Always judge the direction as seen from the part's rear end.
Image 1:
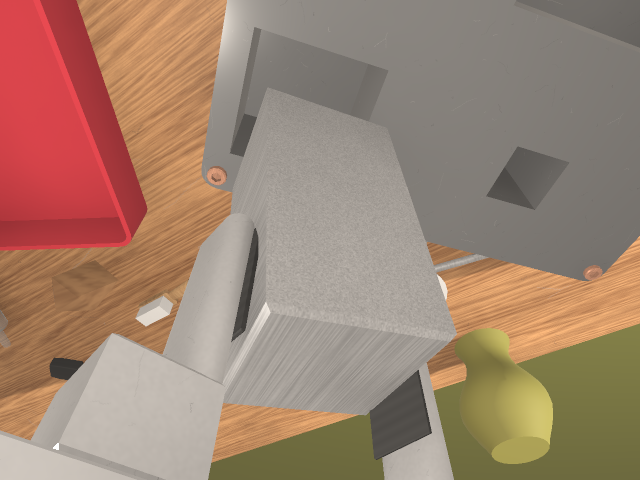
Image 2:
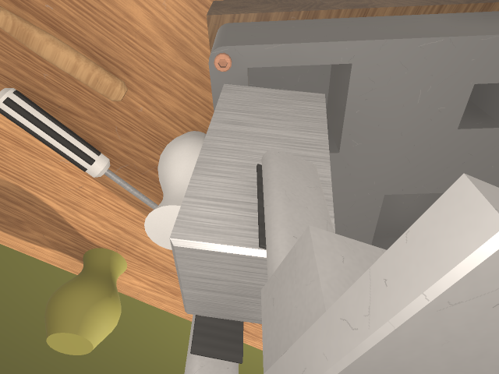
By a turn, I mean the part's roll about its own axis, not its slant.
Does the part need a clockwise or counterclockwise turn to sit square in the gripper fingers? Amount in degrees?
clockwise, 20 deg

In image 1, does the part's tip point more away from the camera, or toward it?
away

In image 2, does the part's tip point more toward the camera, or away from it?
away

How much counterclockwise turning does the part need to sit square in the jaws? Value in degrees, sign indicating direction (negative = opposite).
-20
